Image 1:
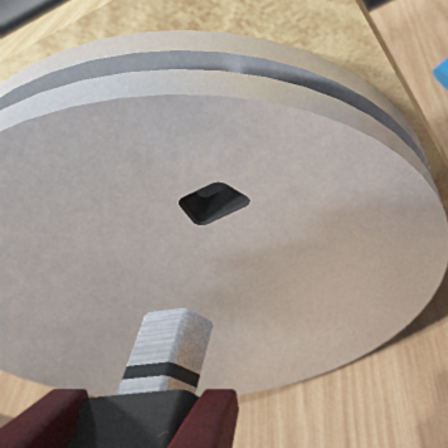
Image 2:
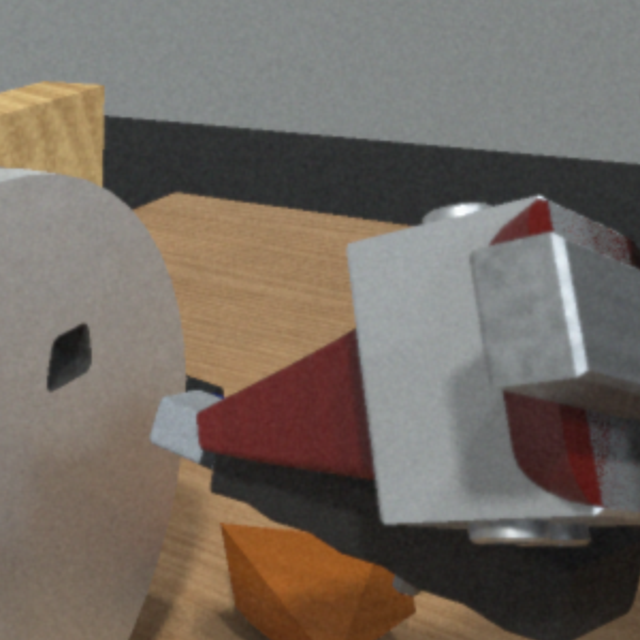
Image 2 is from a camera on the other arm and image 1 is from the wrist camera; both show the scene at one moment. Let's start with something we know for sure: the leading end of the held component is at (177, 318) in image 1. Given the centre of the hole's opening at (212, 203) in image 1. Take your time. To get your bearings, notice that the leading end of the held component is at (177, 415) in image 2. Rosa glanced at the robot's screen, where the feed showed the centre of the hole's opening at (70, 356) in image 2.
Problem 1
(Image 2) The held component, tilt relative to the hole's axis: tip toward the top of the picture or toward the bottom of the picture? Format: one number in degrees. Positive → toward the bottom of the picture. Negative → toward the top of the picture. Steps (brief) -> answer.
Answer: Tip at (177, 415)
50 mm back along its center line: (575, 579)
If it were straight, that would be at (615, 543)
The difference has a component of 43.5 px toward the bottom of the picture
At about 9.64 px/mm, that's 43.5 / 9.64 = 4.5 mm
Its tail end leans asin(4.5 / 50) = 5° that way, so its tip points toward the top of the picture
Answer: -5
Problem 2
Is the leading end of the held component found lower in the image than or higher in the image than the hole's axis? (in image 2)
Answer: lower
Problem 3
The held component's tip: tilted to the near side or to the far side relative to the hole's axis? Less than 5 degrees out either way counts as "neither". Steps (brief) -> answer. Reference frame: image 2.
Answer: If it were straight, the held component would be seen about 66° from end-on
It's seen about 55° from end-on
Its tail end leans 66 - 55 = 11° to the near side, so its tip points to the far side
Answer: far side
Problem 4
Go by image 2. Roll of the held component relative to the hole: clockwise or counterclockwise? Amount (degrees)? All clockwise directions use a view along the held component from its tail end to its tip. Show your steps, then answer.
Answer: Across its tip, its midline runs from (173, 436) to (180, 393)
Matched to the hole, that would run from (176, 436) to (177, 394)
So it's rolled about 9° clockwise
Answer: clockwise, 9 degrees
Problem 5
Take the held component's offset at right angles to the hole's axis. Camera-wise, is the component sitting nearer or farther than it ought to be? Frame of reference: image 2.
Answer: nearer
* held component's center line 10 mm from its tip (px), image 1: (157, 381)
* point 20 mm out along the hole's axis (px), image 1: (204, 293)
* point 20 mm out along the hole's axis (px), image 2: (190, 388)
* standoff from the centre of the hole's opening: 21.4 mm
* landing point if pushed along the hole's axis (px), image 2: (46, 377)
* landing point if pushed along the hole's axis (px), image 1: (189, 219)
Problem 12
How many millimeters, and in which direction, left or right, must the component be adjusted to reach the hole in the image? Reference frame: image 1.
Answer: 3.8 mm, right
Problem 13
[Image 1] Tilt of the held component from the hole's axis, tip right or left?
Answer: right
